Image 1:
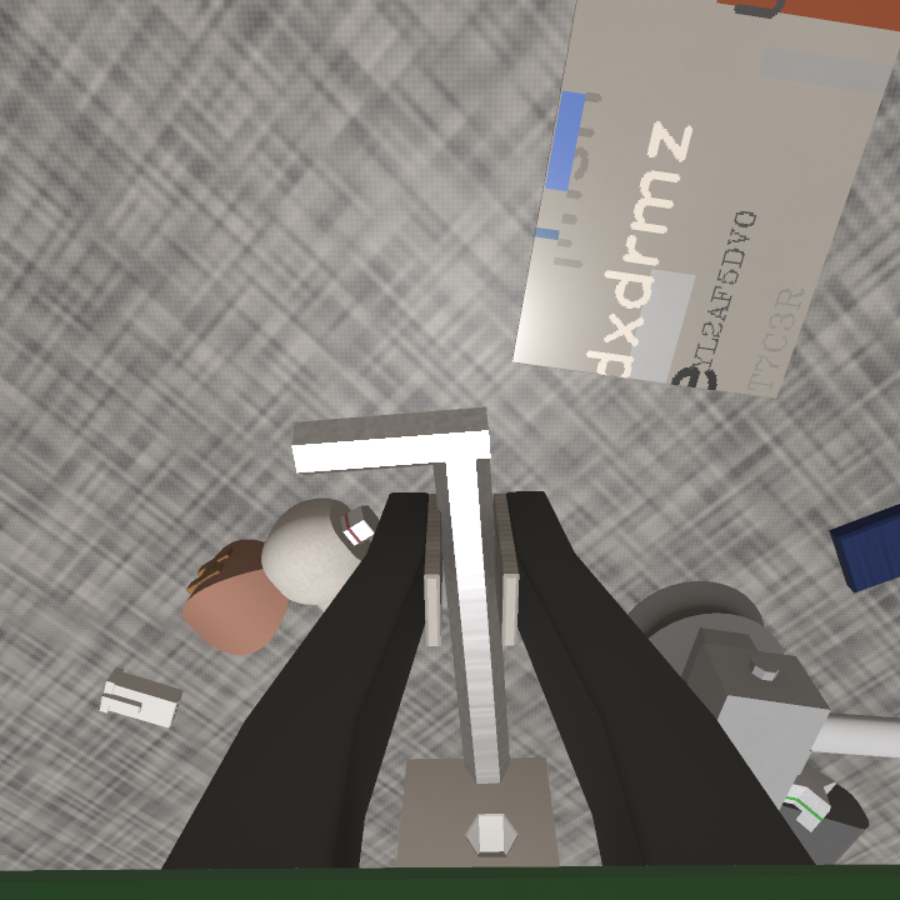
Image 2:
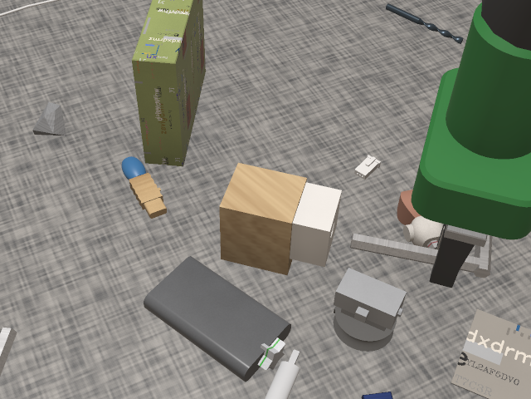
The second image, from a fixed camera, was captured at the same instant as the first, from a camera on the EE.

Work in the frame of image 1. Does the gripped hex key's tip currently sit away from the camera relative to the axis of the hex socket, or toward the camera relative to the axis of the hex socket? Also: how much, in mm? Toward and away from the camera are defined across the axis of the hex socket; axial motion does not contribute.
Away, 6.6 mm
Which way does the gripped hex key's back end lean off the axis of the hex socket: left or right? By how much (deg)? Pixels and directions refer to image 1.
Left, 2 degrees
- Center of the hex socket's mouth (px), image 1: (491, 835)
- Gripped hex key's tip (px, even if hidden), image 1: (487, 768)
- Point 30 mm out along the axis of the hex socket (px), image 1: (488, 728)
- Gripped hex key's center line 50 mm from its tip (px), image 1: (470, 570)
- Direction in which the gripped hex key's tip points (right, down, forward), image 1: [0.08, 0.91, 0.40]
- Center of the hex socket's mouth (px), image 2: (332, 229)
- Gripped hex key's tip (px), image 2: (351, 240)
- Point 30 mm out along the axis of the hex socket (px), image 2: (383, 241)
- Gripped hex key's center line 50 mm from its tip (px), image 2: (436, 257)
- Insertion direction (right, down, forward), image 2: [-0.96, -0.22, 0.16]
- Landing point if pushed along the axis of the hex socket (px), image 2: (331, 236)
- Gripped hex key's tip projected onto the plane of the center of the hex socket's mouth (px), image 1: (488, 807)
